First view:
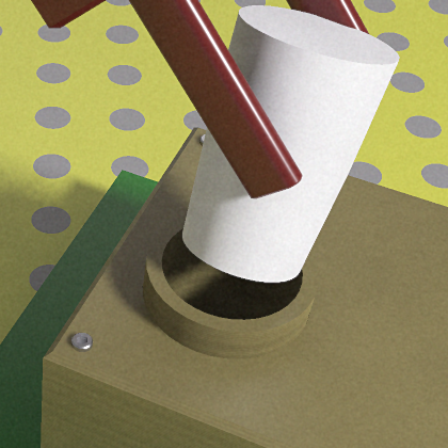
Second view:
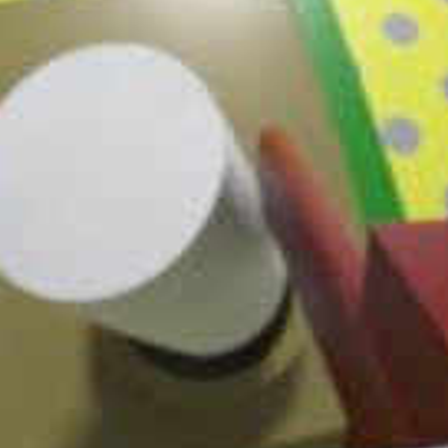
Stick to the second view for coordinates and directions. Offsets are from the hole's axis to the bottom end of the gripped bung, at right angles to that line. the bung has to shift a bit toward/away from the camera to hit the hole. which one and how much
toward, 1 mm

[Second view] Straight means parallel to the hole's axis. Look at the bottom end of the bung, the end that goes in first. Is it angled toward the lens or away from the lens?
away

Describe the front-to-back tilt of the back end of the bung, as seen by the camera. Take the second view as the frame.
Leaning toward the camera

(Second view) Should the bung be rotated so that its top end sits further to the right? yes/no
yes

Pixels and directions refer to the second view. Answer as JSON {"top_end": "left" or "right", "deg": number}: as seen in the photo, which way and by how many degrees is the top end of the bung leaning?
{"top_end": "left", "deg": 20}
